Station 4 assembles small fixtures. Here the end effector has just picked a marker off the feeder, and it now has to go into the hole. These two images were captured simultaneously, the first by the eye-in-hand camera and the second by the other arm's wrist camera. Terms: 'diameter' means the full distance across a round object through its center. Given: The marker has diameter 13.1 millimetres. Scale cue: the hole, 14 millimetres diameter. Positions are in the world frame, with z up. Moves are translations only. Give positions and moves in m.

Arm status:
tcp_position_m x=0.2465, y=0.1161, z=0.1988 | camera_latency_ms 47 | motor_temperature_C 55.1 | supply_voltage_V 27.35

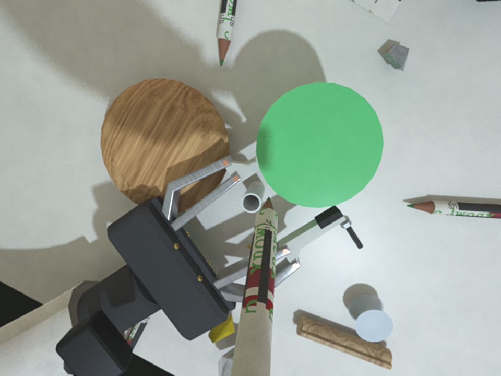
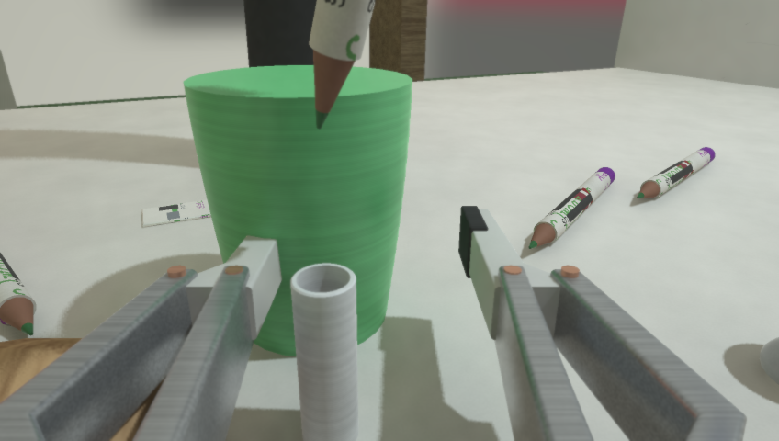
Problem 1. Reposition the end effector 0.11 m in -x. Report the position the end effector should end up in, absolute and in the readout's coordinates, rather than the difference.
x=0.1365, y=0.1161, z=0.1988

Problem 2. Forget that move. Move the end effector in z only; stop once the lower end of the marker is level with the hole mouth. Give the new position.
x=0.2465, y=0.1161, z=0.1642
